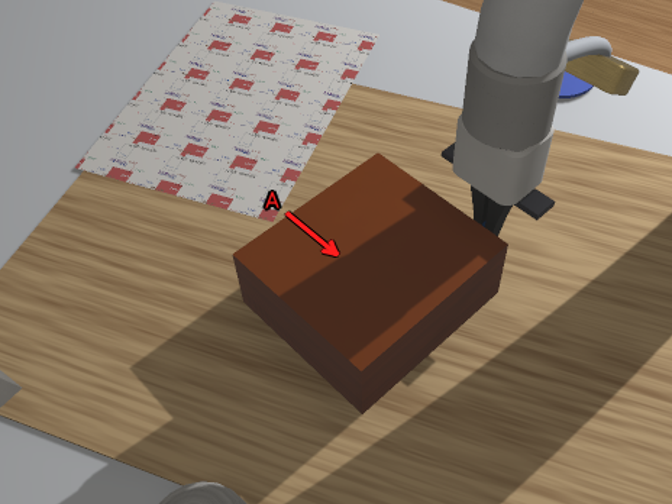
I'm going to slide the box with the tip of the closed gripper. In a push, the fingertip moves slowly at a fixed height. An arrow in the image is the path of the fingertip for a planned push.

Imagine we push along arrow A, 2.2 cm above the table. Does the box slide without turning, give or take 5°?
Yes
